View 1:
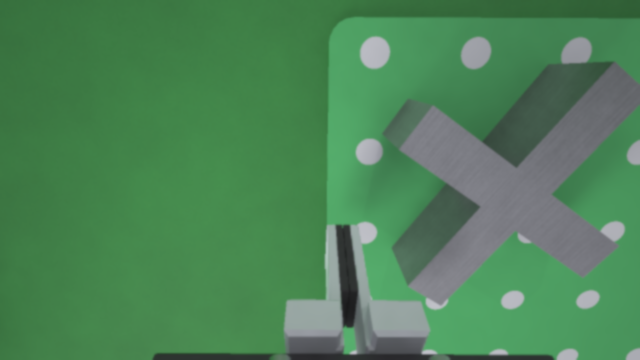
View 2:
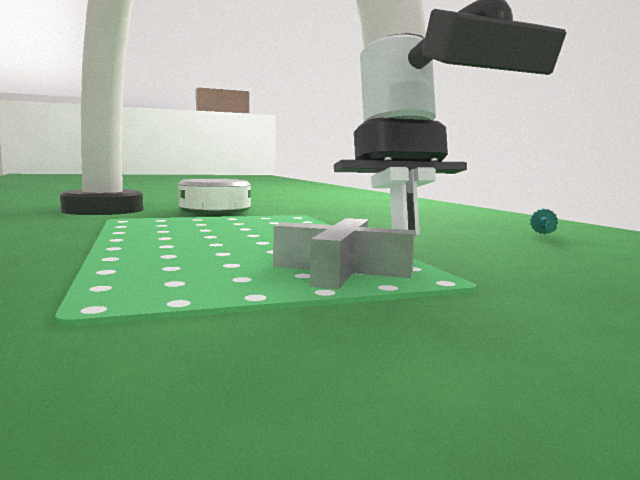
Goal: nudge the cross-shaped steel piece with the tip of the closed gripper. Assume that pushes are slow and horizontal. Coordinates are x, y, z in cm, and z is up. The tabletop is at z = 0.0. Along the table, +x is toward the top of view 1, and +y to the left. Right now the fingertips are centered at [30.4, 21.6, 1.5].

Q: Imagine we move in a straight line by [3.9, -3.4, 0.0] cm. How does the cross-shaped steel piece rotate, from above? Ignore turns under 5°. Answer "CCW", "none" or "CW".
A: CW
